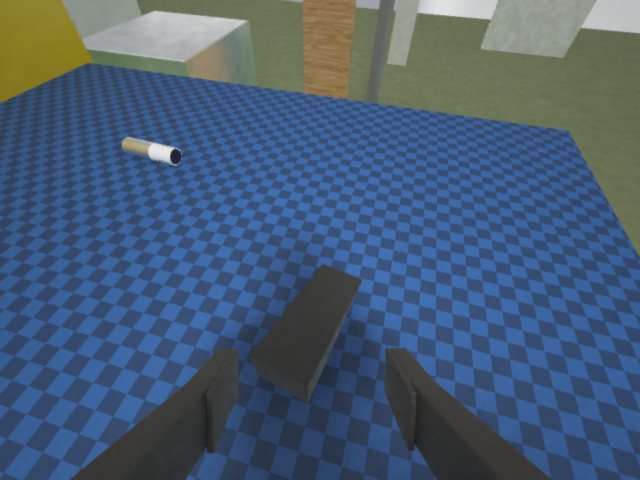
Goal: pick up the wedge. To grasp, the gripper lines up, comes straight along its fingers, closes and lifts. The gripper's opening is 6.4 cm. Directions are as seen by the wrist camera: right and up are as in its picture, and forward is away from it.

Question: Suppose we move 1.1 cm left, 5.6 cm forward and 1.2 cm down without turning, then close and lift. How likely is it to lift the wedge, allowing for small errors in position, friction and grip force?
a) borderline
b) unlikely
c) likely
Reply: c

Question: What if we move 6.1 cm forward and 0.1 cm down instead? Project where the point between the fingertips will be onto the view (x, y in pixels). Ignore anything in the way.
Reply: (314, 329)

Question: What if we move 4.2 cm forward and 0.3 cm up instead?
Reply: (314, 333)

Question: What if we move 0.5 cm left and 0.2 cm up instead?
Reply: (300, 365)

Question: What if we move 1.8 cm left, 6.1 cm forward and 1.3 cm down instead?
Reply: (286, 348)

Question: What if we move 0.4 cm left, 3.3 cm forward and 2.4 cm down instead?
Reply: (306, 387)

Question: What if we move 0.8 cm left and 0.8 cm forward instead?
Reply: (296, 362)

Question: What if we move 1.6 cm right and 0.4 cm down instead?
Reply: (349, 380)

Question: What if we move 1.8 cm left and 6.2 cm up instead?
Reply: (272, 229)
